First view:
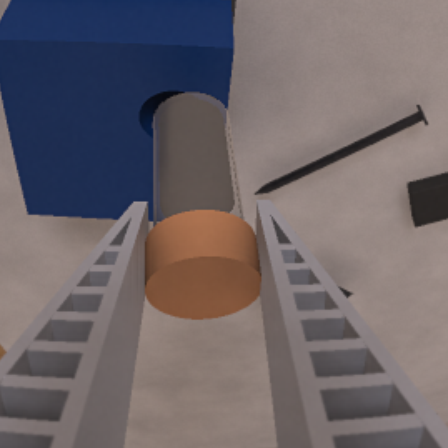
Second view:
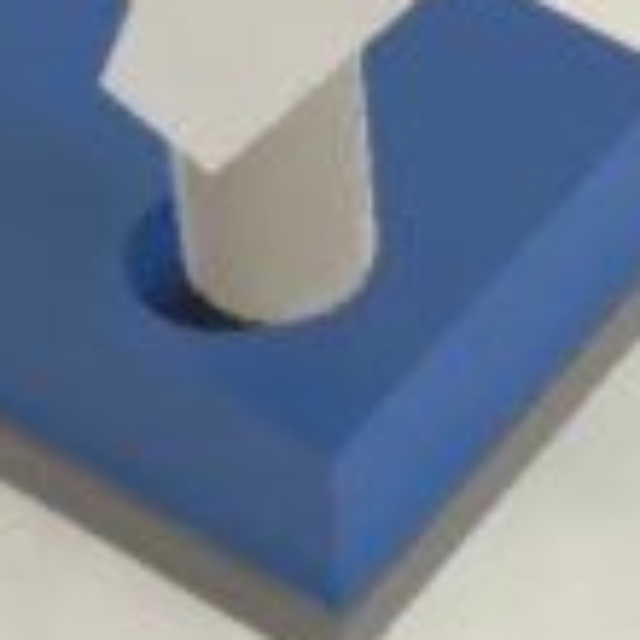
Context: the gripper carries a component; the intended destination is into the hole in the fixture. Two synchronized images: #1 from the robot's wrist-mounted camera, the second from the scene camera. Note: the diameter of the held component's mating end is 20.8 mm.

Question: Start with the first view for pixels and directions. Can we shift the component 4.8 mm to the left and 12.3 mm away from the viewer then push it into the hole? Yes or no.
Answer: No. Tilt the component's rear end 4 deg to the left, pivoting on its leading end. Then make that move, and push it straight in.
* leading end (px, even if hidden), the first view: [191, 119]
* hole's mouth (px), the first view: [174, 118]
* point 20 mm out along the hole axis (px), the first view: [171, 165]
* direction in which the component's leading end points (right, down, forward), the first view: [-0.08, -0.69, 0.72]
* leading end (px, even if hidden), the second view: [279, 249]
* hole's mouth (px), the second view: [219, 257]
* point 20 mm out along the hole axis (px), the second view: [213, 138]
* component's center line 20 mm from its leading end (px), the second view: [267, 133]
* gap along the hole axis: 14.3 mm
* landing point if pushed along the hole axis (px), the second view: [283, 334]
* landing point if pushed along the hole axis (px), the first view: [191, 87]

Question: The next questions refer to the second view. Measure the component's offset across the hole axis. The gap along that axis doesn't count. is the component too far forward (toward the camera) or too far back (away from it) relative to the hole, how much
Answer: too far forward, 11.4 mm

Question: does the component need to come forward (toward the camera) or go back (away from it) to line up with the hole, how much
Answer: back, 11.4 mm
